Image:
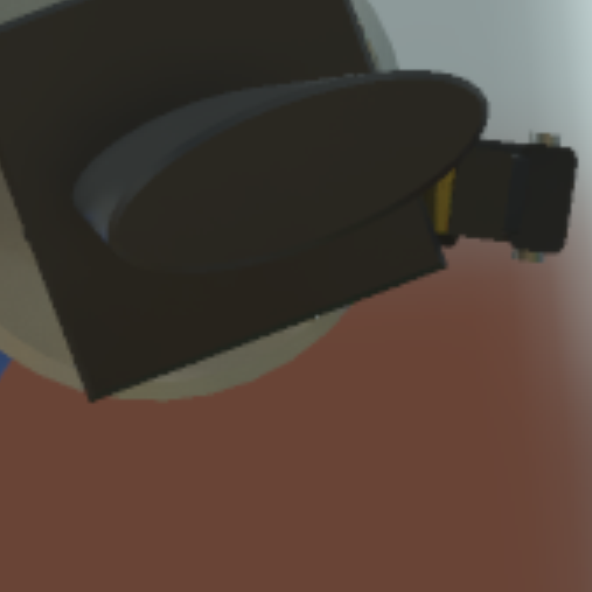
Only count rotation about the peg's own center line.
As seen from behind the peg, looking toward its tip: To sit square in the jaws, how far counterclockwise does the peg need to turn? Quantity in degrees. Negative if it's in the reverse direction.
28
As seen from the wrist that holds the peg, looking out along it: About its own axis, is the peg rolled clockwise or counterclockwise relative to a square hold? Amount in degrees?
Clockwise, 28 degrees
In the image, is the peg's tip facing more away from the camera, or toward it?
Toward
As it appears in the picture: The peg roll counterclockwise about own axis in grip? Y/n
Yes
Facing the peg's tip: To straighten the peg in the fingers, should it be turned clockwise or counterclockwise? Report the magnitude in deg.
Clockwise, 28 degrees
